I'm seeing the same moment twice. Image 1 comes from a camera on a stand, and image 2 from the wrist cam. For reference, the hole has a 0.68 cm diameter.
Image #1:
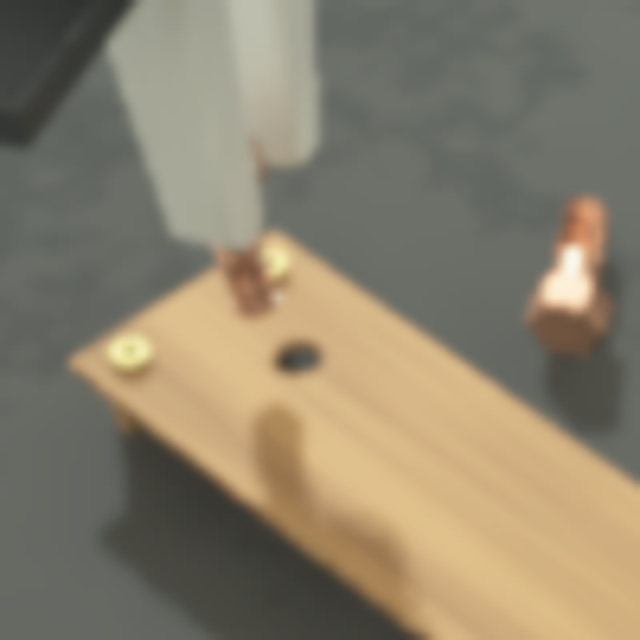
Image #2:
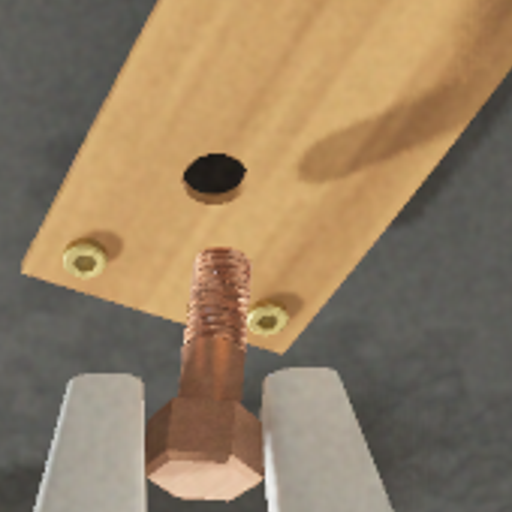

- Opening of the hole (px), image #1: (297, 357)
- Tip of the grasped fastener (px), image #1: (256, 308)
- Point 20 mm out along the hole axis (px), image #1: (279, 240)
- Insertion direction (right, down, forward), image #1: [-0.02, 0.69, 0.72]
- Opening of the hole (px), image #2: (215, 179)
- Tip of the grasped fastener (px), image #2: (223, 262)
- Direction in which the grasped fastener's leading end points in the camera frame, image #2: [0.12, -0.81, 0.58]
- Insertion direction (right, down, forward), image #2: [-0.01, -0.69, 0.72]
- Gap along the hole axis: 7.7 mm
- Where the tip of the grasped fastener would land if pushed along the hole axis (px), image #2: (217, 213)
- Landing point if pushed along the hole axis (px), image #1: (264, 352)
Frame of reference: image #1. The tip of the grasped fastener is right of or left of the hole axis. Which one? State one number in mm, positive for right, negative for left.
-4.1
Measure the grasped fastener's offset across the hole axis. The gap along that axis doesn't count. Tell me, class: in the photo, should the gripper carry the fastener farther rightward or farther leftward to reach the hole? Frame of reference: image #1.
It should carry it farther rightward.
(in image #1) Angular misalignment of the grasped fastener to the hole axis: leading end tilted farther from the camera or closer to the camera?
Closer
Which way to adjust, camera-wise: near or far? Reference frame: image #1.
Near.
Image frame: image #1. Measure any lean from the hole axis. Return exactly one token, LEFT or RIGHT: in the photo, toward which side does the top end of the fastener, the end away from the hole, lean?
LEFT
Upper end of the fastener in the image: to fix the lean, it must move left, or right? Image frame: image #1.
right
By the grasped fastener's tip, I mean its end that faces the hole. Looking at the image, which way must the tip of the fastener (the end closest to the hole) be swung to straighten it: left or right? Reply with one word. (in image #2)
left
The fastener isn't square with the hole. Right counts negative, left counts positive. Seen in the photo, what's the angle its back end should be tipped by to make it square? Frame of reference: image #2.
-9°
